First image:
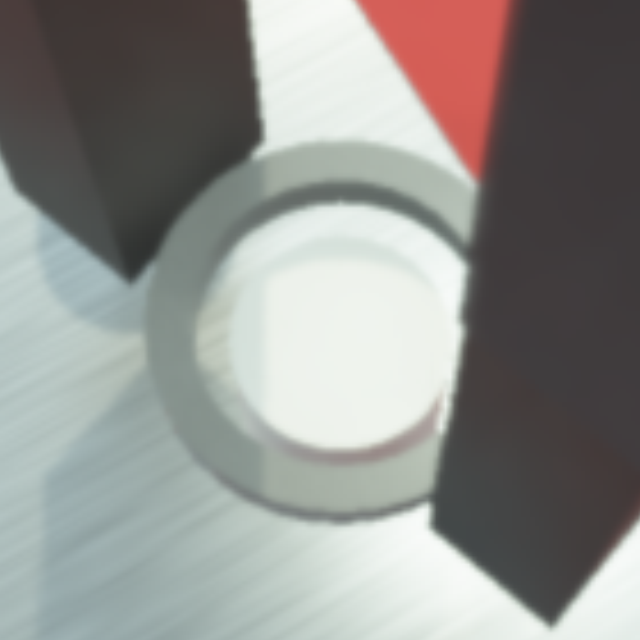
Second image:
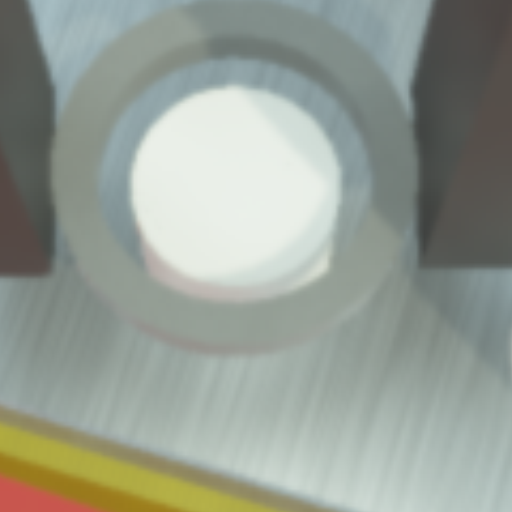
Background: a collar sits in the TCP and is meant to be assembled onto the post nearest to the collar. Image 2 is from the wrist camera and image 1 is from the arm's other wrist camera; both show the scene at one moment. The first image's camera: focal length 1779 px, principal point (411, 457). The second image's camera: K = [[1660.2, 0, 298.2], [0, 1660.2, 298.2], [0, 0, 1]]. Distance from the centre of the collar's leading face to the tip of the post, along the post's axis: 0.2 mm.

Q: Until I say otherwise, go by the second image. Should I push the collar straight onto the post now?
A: Yes. It's lined up and straight, so guide it straight on.
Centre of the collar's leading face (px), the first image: (342, 340)
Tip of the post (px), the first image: (341, 340)
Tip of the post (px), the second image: (236, 185)
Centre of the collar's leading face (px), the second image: (235, 184)
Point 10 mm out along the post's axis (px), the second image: (235, 144)
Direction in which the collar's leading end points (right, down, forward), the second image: [-0.03, 0.26, 0.97]
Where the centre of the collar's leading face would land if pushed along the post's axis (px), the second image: (235, 185)
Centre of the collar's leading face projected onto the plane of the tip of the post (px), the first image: (342, 340)
